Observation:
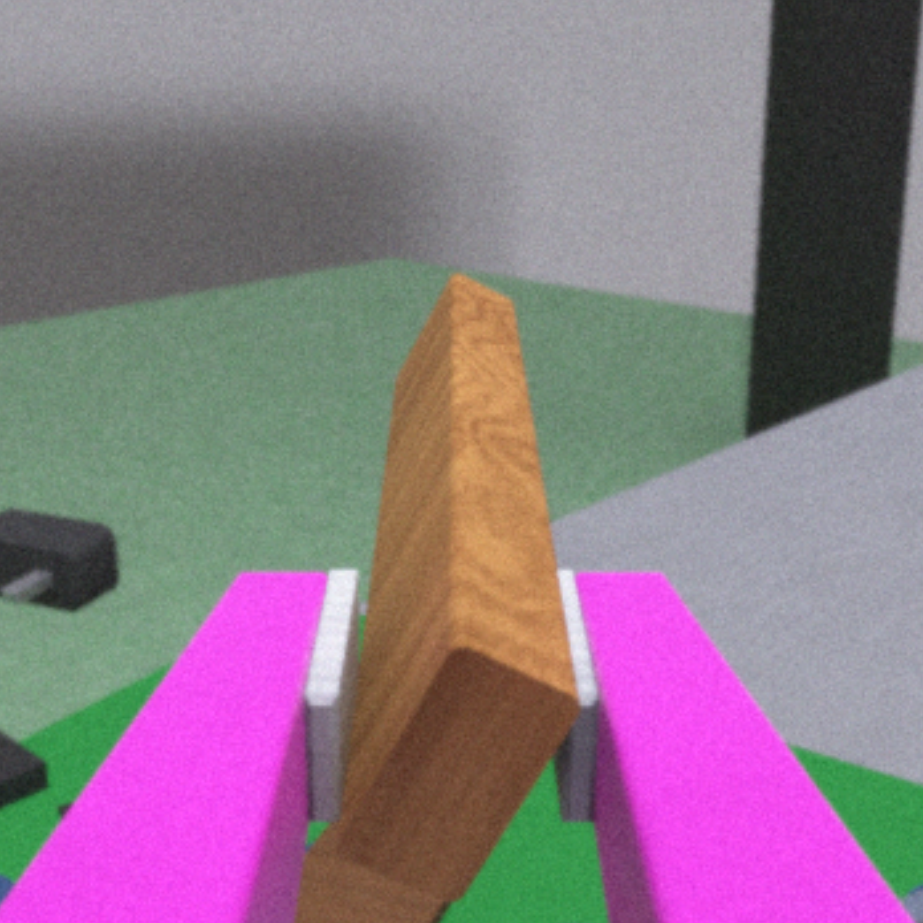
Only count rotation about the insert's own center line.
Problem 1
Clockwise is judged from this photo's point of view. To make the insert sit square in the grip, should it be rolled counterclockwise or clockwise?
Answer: Counterclockwise
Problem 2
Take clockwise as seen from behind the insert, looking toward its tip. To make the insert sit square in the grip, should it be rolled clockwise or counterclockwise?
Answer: Counterclockwise
